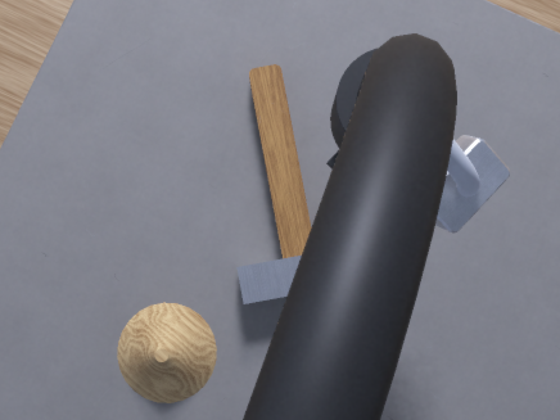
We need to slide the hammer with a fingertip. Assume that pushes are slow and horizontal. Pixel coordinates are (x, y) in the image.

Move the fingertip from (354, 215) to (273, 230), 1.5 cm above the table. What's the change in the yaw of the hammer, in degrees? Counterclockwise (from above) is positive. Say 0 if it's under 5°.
40
